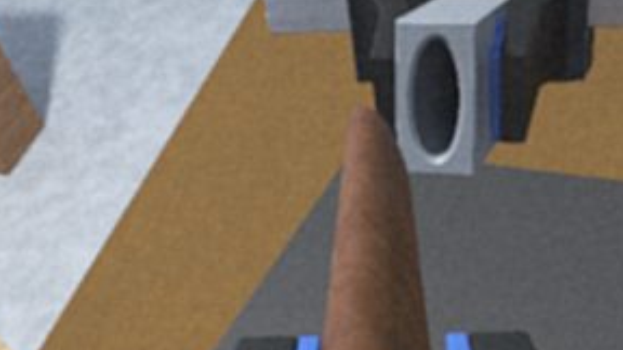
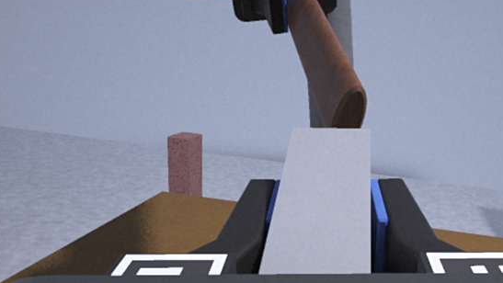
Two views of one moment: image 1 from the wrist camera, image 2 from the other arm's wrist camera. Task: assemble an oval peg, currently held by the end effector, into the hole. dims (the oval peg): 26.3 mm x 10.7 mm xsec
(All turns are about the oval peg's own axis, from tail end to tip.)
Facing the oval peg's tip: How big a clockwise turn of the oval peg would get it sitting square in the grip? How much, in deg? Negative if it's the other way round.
-16
